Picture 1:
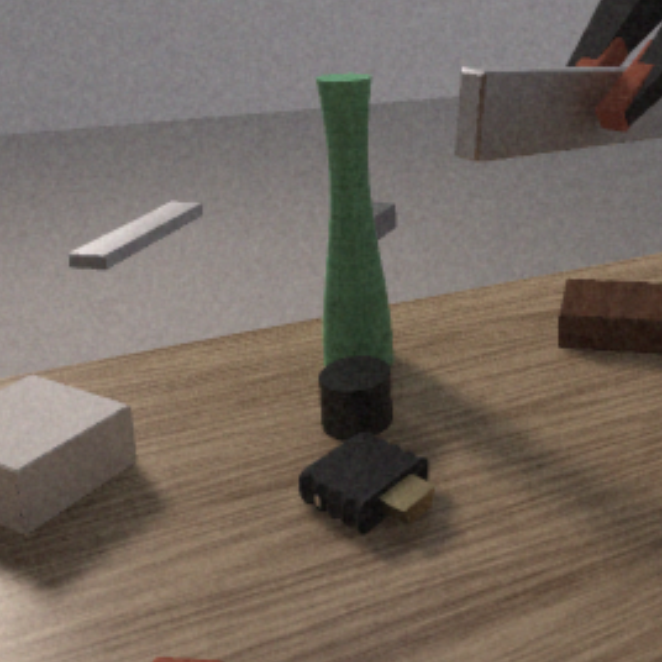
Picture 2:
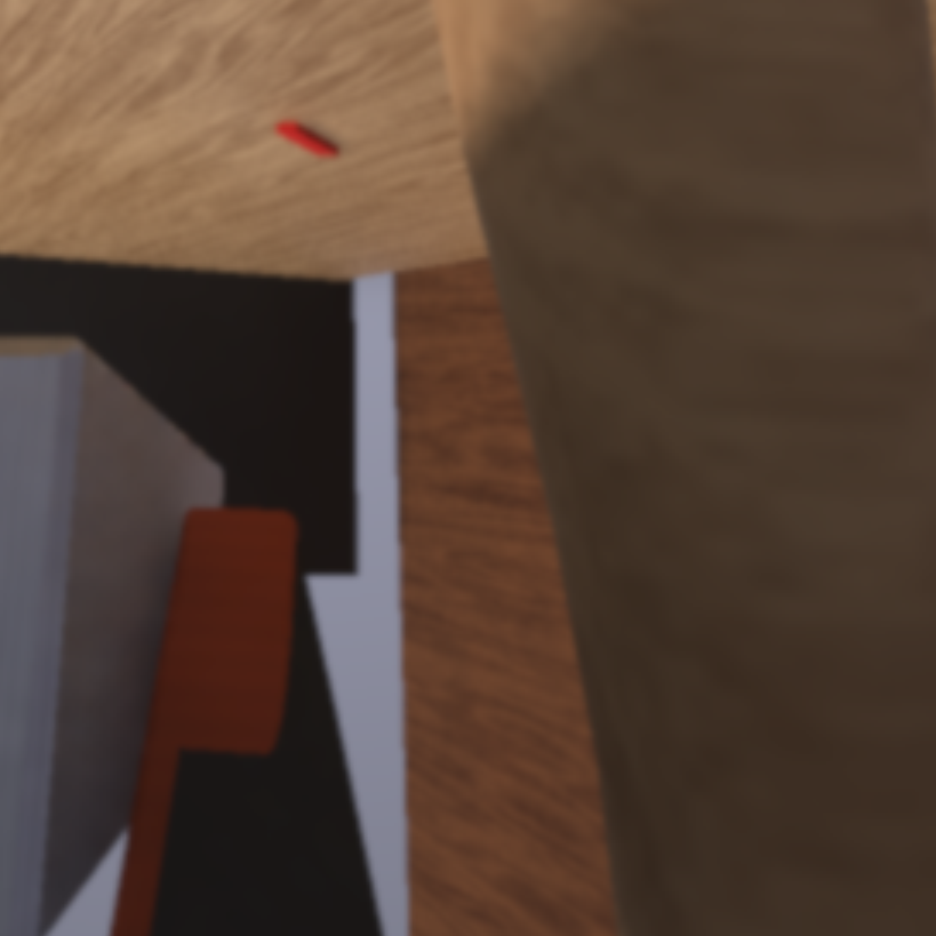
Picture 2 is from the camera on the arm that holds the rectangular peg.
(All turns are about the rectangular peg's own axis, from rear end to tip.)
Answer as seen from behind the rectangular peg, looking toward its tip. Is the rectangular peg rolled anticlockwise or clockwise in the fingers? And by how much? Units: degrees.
anticlockwise, 2 deg

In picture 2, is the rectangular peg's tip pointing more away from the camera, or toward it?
away

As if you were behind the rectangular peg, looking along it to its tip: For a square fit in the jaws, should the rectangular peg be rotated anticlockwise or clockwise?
clockwise
